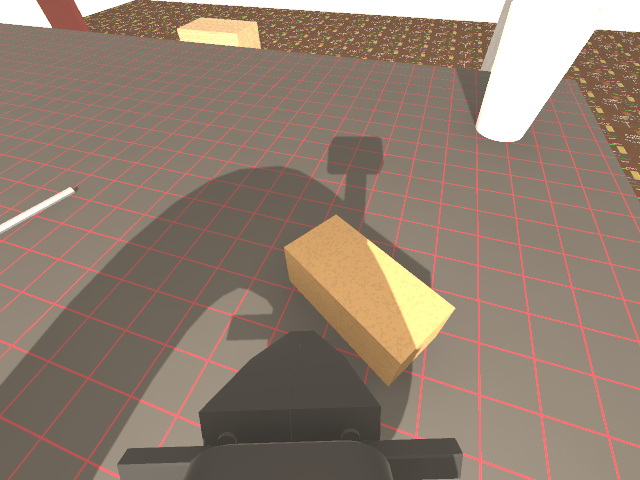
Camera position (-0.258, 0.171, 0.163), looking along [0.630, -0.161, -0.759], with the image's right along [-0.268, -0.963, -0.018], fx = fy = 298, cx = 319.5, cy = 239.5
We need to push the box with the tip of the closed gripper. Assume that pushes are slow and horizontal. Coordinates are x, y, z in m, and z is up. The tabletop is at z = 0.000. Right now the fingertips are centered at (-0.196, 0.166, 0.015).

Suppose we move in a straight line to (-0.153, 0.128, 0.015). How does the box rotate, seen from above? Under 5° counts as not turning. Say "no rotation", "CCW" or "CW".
CW

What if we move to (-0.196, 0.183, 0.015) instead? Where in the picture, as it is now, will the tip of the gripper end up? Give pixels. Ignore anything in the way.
(269, 346)
